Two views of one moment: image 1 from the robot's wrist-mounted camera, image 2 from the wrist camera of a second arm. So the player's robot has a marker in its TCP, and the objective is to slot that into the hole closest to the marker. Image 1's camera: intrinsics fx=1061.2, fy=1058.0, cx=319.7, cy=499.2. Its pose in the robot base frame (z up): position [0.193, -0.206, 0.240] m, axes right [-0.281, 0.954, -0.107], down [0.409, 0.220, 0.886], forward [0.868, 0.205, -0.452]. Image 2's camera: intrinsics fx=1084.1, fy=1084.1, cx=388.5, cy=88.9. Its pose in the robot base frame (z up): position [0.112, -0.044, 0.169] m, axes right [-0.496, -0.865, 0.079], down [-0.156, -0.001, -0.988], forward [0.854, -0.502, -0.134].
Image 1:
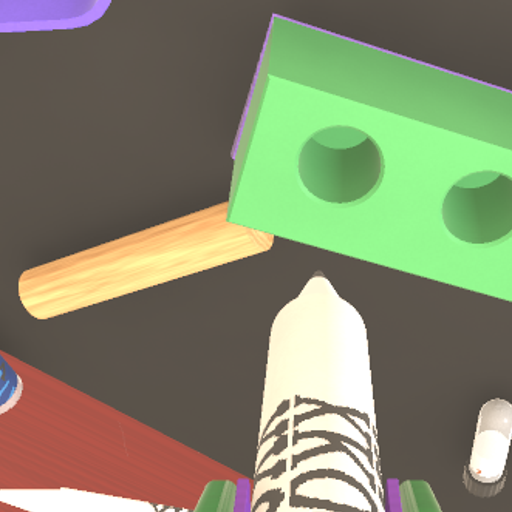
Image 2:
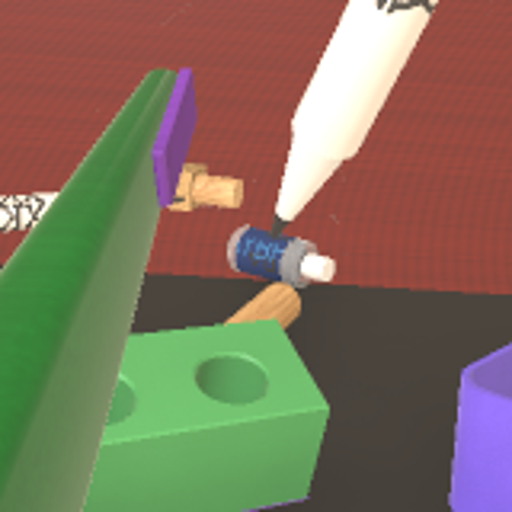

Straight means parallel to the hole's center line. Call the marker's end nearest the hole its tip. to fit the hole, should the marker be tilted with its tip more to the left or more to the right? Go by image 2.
right
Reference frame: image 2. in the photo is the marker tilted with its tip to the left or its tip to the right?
left
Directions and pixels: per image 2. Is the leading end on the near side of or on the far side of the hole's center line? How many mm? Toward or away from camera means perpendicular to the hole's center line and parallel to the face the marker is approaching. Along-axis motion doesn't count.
3.7 mm to the far side
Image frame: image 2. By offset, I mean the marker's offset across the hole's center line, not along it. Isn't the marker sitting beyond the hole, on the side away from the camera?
Yes
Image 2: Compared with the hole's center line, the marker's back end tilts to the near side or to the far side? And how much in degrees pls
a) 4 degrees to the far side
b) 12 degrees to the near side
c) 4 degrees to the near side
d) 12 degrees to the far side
b
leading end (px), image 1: (318, 274)
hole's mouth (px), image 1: (339, 168)
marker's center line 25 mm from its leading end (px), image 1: (318, 312)
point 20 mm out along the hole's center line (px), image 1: (339, 208)
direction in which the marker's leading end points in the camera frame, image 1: [0.00, -0.50, 0.87]
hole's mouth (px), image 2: (232, 377)
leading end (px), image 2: (273, 236)
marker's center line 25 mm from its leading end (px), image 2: (304, 174)
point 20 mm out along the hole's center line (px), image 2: (244, 321)
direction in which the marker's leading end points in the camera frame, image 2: [-0.40, 0.74, 0.55]
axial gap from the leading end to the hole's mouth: 47.4 mm
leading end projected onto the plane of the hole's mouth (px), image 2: (243, 370)
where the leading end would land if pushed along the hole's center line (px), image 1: (321, 170)
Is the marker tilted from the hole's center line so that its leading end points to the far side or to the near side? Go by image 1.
far side
